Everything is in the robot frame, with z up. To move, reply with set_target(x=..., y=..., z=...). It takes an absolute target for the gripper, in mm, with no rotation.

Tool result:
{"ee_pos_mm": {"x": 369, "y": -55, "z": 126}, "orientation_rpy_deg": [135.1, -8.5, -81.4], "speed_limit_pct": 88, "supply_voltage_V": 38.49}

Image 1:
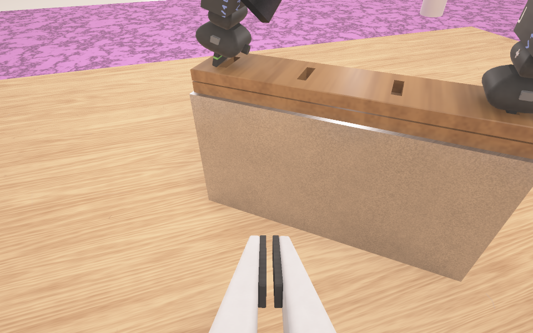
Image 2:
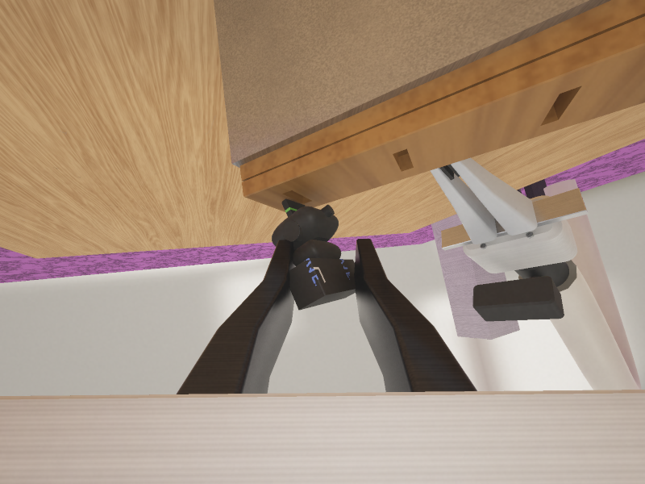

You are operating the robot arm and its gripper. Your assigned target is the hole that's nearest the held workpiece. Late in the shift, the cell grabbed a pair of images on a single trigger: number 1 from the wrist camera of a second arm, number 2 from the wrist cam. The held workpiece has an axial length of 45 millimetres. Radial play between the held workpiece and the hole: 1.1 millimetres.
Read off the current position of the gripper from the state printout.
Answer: {"x": 369, "y": -55, "z": 126}
